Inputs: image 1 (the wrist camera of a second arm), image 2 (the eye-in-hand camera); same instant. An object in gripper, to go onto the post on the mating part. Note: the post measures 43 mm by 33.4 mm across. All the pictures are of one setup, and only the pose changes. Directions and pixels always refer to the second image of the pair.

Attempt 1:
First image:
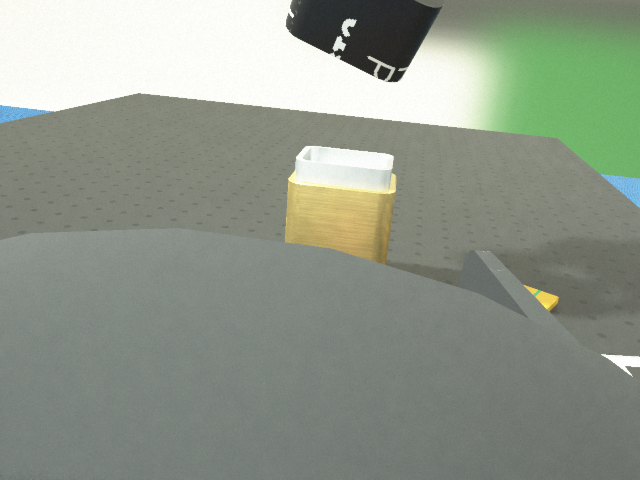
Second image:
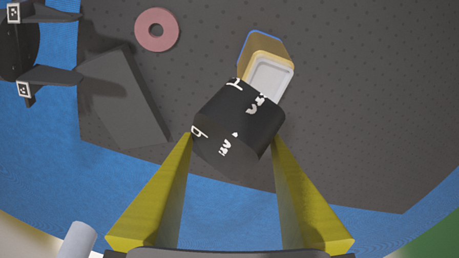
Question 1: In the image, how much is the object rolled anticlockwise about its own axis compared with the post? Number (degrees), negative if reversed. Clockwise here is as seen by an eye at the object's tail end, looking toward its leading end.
-1.5
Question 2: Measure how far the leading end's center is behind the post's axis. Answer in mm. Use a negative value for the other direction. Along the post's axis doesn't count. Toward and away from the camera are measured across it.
-11.2
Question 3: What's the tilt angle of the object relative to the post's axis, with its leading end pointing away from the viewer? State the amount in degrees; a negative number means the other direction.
-4.7
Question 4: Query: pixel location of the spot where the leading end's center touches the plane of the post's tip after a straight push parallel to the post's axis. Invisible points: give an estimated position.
(244, 76)
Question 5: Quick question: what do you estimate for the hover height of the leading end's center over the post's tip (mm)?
53.2

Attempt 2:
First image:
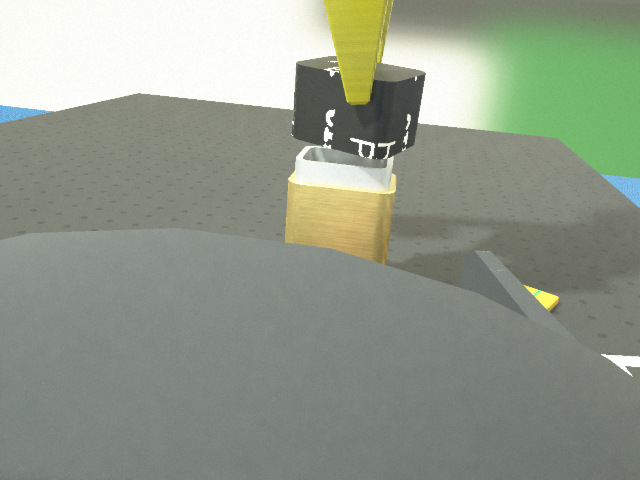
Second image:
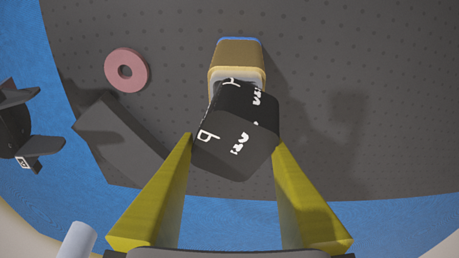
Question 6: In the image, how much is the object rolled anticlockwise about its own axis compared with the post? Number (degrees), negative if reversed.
-23.7
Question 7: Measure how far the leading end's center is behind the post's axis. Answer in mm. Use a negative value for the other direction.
2.2
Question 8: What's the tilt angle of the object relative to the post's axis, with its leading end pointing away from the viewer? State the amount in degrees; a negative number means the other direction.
-1.2
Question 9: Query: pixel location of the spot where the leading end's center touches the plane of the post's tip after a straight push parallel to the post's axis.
(238, 108)
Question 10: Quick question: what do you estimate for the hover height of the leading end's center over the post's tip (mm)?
8.1

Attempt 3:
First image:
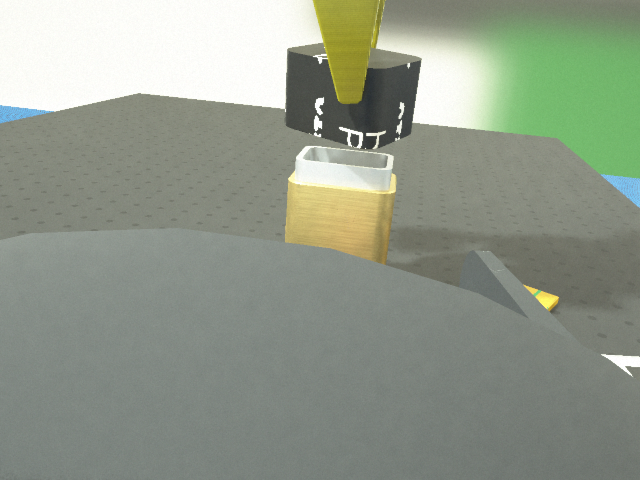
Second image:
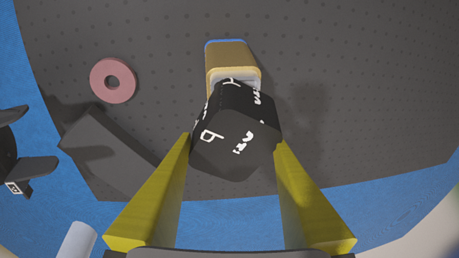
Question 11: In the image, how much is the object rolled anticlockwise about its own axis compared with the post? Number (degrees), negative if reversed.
-28.7
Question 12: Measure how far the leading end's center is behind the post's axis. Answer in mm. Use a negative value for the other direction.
-1.0
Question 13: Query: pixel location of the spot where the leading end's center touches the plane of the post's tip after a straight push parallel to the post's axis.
(230, 104)
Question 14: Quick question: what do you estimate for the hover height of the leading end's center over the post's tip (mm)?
13.9

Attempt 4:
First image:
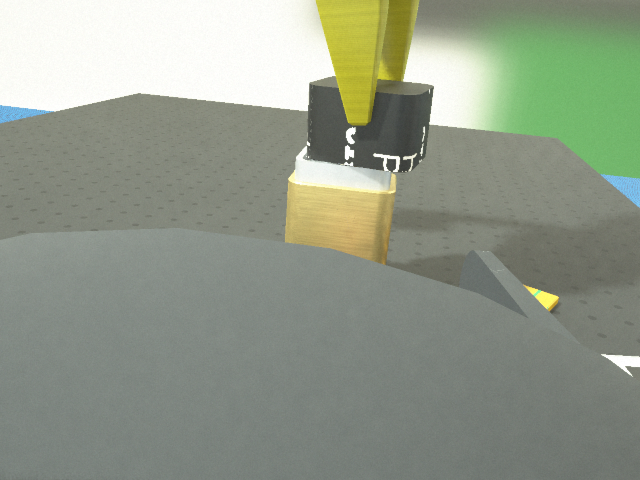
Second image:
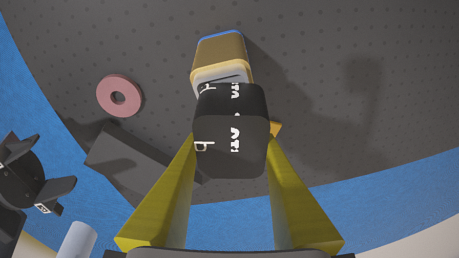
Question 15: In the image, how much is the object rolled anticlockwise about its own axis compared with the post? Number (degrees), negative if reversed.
-13.8
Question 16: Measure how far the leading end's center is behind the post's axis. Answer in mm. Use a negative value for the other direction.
8.8
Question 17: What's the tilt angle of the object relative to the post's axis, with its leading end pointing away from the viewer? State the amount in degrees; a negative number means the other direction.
1.0
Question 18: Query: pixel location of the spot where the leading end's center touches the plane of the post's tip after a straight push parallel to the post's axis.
(231, 114)
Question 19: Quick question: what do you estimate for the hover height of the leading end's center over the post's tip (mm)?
1.3
